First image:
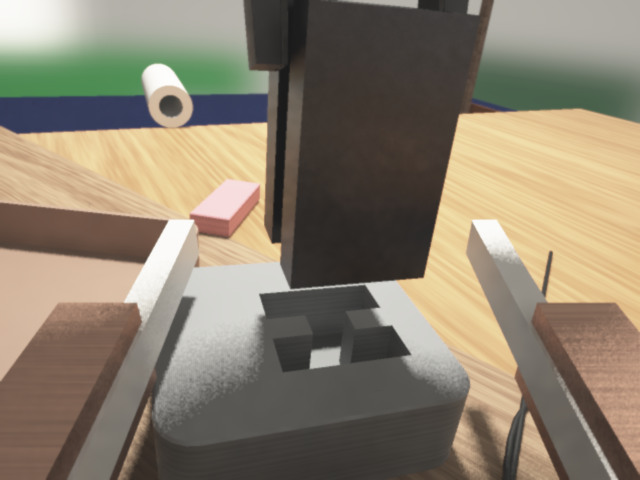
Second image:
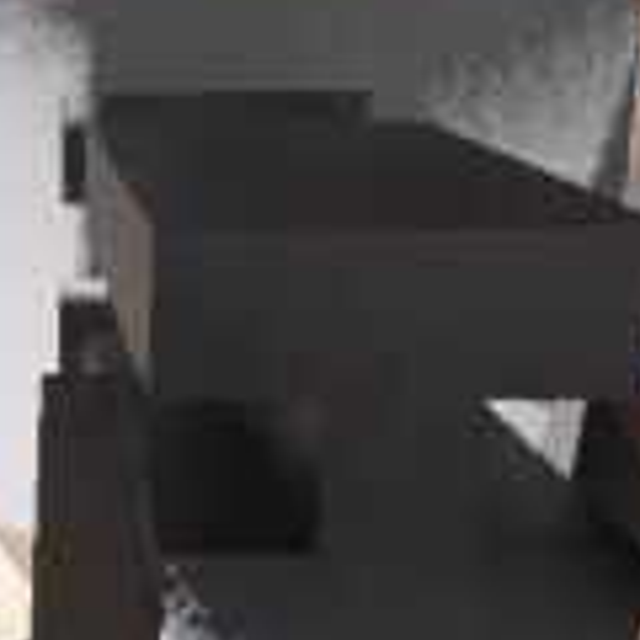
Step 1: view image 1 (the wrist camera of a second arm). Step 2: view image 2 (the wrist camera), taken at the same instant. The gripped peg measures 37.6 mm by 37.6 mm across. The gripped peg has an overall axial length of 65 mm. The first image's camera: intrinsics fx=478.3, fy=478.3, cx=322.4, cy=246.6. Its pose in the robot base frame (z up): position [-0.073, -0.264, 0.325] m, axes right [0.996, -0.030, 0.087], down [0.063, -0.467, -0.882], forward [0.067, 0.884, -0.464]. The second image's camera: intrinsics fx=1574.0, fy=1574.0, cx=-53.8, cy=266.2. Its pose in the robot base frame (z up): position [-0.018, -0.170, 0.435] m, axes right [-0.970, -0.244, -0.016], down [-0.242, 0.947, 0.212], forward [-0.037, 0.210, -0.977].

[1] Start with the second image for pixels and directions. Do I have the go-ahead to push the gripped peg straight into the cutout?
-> Yes. It's lined up and straight, so push it straight in.
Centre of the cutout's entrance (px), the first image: (329, 322)
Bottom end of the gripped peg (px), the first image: (338, 249)
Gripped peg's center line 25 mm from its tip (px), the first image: (347, 168)
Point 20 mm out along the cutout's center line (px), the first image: (336, 269)
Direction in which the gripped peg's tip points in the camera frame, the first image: [-0.09, 0.88, 0.47]
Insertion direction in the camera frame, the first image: [-0.09, 0.88, 0.46]
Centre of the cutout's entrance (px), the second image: (211, 243)
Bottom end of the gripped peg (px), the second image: (249, 283)
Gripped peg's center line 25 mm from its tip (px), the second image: (293, 339)
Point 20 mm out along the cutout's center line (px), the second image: (235, 276)
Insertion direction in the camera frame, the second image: [0.02, -0.21, 0.98]
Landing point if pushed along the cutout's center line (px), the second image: (214, 237)
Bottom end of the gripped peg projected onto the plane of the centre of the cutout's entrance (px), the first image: (329, 323)
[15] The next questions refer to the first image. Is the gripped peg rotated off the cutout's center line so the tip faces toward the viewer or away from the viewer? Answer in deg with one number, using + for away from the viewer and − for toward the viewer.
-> 0
